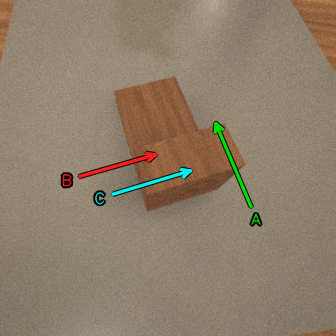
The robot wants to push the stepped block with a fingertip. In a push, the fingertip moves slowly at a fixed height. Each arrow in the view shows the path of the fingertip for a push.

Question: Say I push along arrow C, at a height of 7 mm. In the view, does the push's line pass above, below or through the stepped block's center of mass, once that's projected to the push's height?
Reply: Below it

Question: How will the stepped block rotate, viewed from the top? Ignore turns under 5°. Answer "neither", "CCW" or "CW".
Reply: CCW
